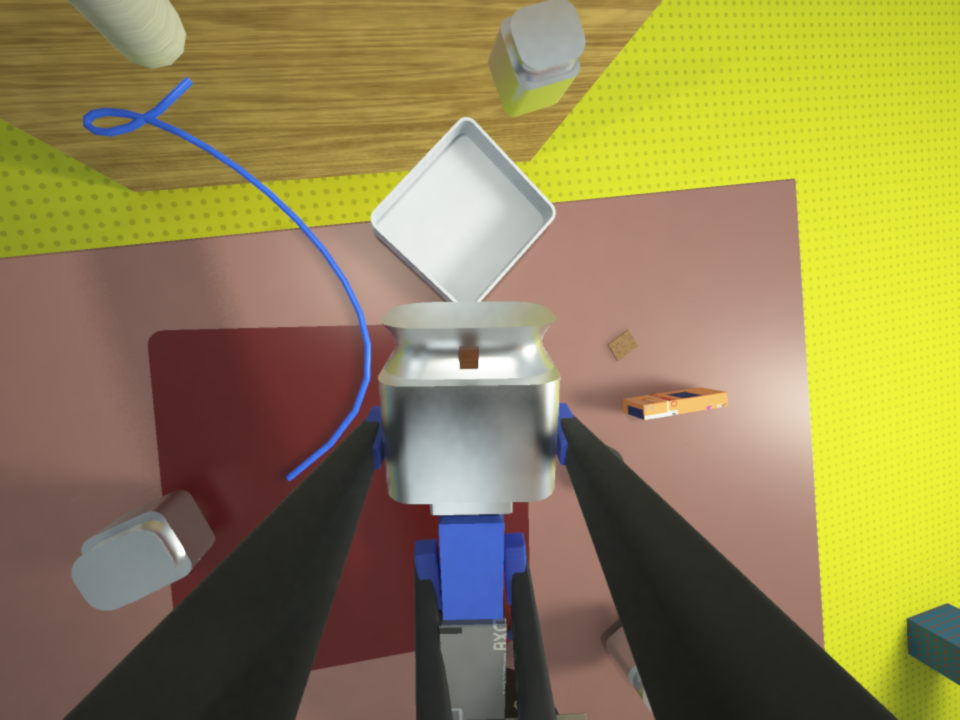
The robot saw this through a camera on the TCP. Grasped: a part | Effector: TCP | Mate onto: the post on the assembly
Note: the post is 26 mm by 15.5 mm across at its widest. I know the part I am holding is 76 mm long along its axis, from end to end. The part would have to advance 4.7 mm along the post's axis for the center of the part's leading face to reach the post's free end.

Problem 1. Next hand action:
It's lined up and straight, so guide it straight on.
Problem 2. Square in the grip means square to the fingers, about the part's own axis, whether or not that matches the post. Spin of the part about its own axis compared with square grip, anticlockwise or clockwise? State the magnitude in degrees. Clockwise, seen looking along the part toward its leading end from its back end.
0°
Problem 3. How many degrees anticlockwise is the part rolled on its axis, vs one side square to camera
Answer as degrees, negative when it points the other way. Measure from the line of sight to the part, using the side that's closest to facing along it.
0
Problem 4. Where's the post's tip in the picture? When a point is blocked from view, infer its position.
[471, 506]
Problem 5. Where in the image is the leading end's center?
[471, 497]
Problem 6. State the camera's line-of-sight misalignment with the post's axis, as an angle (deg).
52°
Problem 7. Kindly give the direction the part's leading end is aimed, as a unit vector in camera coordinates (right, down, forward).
[0.01, 0.95, 0.32]
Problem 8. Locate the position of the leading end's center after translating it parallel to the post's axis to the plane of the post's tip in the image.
[471, 507]
